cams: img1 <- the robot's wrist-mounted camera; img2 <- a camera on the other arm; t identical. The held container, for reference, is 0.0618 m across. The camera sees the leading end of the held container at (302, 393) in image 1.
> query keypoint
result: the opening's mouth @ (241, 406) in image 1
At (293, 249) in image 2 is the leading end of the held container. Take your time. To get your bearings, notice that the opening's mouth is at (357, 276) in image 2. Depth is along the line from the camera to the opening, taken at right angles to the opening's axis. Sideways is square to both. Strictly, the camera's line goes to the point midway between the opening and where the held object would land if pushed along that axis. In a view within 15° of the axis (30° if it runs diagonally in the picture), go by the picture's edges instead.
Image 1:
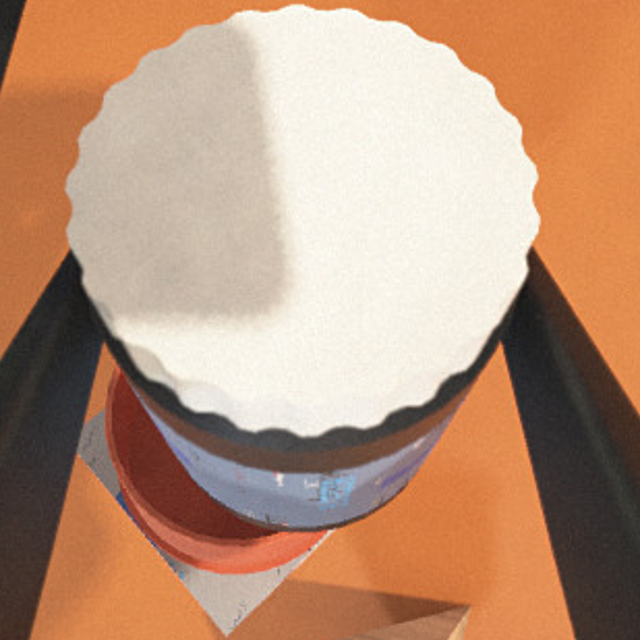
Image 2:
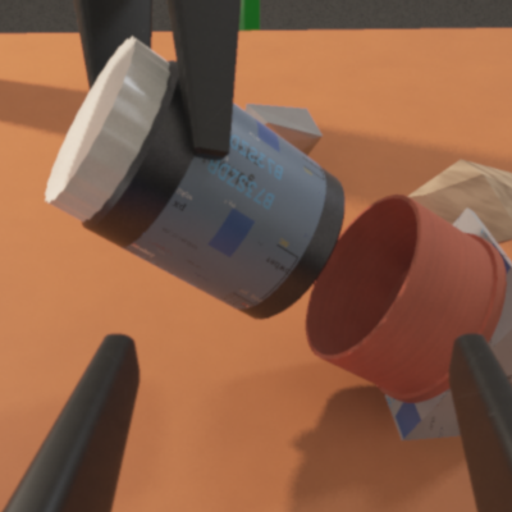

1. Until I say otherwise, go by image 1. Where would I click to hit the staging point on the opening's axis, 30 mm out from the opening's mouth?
(243, 365)

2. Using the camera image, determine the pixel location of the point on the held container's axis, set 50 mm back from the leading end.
(302, 300)

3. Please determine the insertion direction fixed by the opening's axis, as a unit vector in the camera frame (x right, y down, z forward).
[-0.09, 0.45, 0.89]

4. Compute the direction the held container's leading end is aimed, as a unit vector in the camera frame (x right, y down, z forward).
[0.00, 0.44, 0.90]

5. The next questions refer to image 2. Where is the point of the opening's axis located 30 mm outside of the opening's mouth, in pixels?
(293, 240)

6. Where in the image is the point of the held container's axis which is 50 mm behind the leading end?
(183, 180)

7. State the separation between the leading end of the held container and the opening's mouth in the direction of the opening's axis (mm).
23.0 mm

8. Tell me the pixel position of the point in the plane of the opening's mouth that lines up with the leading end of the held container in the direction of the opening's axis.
(340, 274)

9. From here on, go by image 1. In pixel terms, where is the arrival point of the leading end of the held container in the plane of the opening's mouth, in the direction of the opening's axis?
(294, 421)

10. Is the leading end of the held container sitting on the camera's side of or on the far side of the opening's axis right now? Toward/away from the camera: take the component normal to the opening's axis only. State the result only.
Camera's side

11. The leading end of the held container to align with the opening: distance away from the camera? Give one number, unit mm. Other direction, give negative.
+1.7

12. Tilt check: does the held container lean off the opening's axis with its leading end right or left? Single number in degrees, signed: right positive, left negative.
+5

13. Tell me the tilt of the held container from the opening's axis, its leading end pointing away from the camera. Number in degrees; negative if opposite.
+1
